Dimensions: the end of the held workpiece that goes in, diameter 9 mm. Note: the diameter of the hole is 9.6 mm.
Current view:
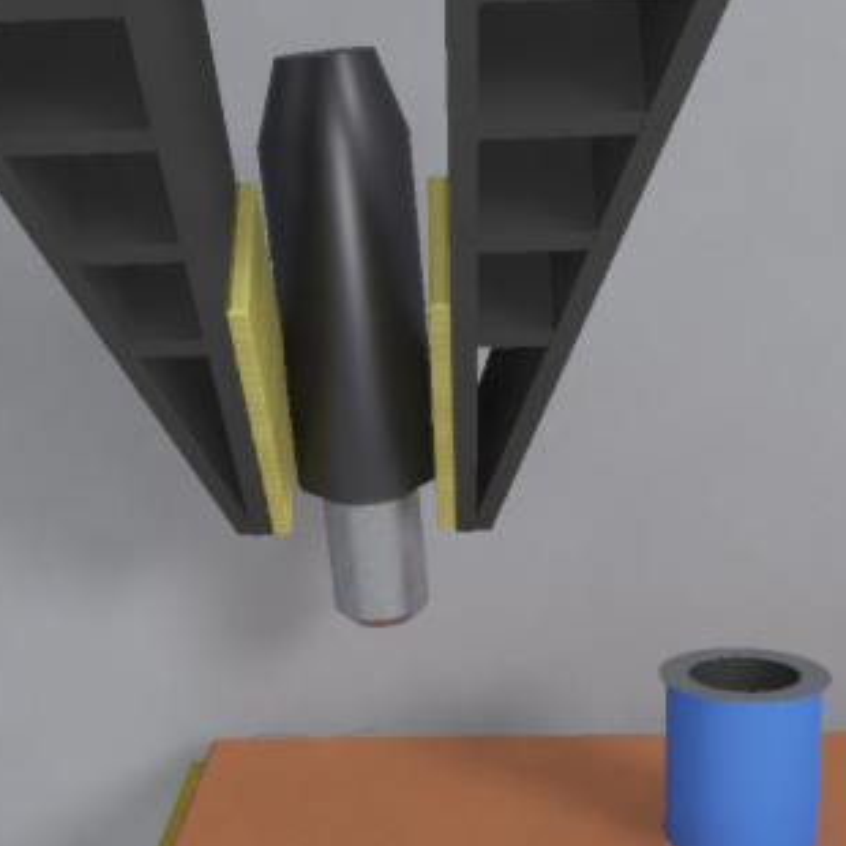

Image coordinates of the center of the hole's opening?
[744, 674]
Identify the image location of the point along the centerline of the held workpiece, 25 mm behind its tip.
[356, 360]
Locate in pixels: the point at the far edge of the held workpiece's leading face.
[386, 601]
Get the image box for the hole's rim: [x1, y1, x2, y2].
[687, 657, 801, 693]
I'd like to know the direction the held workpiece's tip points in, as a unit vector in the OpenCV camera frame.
[0.10, 0.93, 0.36]
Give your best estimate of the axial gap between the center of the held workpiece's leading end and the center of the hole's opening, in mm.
1.8
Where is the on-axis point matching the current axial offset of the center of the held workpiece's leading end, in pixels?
[744, 654]
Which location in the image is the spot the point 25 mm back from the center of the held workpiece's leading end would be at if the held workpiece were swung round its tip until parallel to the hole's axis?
[375, 353]
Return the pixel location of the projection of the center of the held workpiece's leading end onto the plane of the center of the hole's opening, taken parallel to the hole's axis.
[384, 632]
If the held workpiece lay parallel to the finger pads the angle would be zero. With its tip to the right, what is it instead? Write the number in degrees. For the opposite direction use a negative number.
4
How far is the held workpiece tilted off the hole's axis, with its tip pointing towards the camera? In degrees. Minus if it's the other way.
-6
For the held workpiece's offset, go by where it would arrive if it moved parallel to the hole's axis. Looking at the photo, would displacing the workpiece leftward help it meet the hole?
No
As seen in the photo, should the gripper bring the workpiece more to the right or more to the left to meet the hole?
It should bring it more to the right.
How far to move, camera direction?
11.7 mm toward the camera.
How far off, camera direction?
11.7 mm too far from the camera.
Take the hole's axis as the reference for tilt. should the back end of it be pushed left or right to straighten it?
right
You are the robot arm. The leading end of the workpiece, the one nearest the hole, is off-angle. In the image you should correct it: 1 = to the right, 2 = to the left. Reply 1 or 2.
2
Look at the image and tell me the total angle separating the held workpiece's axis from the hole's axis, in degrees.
7
